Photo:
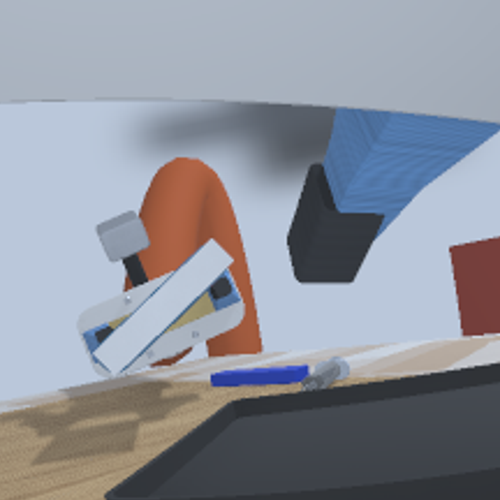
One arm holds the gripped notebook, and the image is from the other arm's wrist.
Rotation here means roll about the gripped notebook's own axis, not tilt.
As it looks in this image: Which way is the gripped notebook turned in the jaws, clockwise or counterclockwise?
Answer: Counterclockwise
